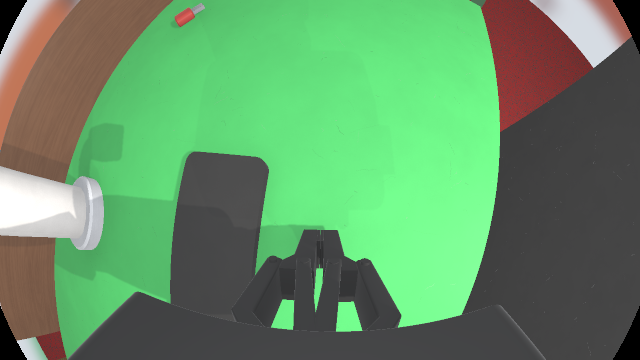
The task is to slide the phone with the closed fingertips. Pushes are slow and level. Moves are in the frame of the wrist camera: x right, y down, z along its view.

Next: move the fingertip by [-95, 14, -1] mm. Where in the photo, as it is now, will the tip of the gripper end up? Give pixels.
[197, 253]

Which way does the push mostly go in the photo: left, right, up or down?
left

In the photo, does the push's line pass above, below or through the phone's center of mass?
Through it

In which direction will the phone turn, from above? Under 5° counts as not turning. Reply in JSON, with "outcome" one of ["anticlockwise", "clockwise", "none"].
{"outcome": "none"}

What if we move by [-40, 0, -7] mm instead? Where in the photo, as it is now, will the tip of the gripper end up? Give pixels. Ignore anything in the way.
[260, 244]
